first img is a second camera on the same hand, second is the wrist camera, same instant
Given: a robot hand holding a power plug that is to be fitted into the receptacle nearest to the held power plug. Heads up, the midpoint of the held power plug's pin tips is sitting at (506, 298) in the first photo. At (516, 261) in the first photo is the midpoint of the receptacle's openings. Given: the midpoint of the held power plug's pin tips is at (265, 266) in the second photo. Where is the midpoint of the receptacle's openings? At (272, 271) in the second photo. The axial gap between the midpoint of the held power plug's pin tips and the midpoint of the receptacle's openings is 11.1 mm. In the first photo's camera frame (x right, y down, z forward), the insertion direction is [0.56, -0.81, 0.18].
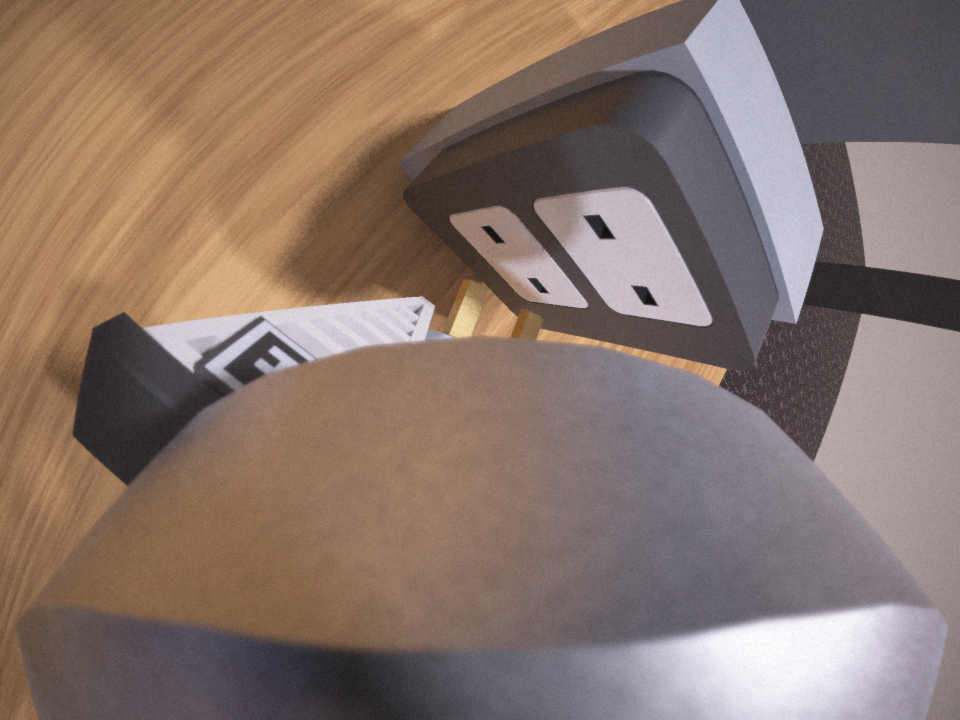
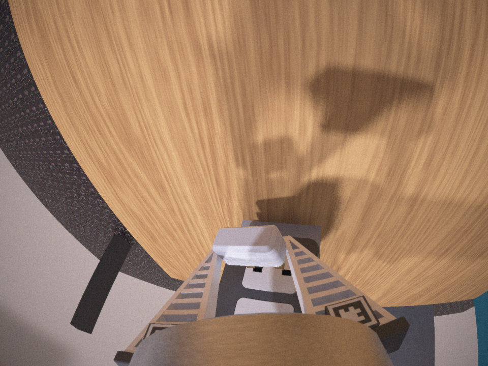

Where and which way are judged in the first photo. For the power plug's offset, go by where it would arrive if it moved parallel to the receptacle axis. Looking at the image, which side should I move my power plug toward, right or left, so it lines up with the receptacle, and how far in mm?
Left, 4.0 mm

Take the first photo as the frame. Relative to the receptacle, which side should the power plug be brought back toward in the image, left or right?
Left

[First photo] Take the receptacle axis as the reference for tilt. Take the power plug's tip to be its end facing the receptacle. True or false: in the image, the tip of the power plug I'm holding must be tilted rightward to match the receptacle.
True
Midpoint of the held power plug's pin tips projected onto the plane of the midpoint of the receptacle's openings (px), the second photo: (266, 272)
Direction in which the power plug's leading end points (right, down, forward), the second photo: [0.42, 0.69, 0.59]
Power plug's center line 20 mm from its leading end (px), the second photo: (254, 252)
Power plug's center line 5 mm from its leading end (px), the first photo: (500, 314)

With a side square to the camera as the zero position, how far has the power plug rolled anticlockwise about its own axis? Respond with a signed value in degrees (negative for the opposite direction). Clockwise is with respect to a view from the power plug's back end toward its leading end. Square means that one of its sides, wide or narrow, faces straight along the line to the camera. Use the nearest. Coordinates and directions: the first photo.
-35.7
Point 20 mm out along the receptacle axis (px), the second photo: (270, 259)

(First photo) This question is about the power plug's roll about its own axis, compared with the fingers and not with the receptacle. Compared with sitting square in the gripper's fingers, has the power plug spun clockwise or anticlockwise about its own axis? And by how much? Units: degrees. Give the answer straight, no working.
20.4° clockwise
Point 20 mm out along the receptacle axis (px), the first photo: (477, 314)
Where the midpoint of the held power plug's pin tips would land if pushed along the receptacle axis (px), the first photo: (527, 269)

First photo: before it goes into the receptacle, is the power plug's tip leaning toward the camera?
yes

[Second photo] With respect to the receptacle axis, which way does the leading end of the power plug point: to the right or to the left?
Right

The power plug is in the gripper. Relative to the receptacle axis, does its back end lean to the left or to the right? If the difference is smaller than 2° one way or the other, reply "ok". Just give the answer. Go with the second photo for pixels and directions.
Left

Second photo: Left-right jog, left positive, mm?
-4.0 mm

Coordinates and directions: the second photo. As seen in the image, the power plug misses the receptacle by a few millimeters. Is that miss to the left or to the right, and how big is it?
To the left, 4.0 mm
